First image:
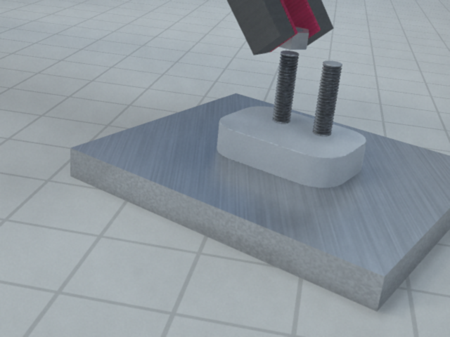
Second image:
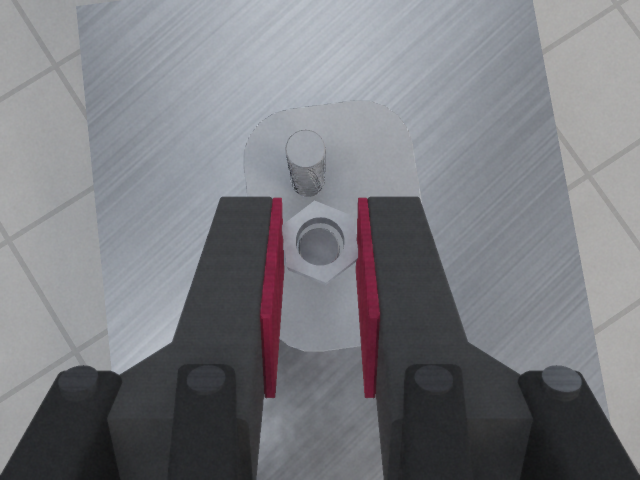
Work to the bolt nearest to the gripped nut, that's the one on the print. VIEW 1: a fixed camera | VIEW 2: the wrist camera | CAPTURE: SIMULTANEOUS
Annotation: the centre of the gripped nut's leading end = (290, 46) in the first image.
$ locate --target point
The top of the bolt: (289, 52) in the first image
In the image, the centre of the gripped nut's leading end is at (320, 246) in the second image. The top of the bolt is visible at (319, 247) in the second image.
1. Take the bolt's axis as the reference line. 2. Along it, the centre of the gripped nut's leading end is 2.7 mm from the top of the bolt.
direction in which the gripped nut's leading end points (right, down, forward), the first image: [-0.09, 0.92, 0.39]
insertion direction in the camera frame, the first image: [-0.09, 0.92, 0.39]
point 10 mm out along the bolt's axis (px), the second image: (319, 241)
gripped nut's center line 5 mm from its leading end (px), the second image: (320, 242)
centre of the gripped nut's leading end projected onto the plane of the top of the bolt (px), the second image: (320, 247)
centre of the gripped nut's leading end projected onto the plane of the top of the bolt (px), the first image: (289, 52)
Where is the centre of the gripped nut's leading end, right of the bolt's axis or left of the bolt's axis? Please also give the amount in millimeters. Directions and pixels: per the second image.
right, 0.2 mm
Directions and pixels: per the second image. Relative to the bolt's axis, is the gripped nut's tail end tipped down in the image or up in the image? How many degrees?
0 degrees
